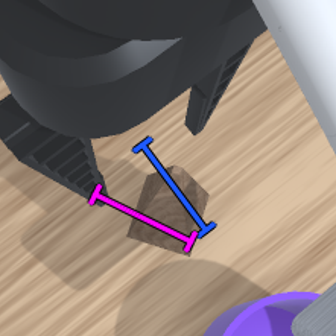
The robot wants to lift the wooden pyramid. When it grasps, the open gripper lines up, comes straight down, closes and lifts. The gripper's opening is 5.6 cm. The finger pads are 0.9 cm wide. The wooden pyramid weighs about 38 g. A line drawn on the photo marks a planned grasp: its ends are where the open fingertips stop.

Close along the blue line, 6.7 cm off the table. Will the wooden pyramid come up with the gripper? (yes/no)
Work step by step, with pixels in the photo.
Open fingertips: (142, 144) and (205, 230)
Way in: clear.
The fingers overlap it by 2.5 cm from their tips.
Width at the pads: 1.9 cm
Once gripped, the pads press on it about 15° from head-on.
Weight: about 38 g
Center of mass: (170, 206), 0.0 cm horizontally from the middle of where it's gripped
The pads can hold that.
Answer: yes
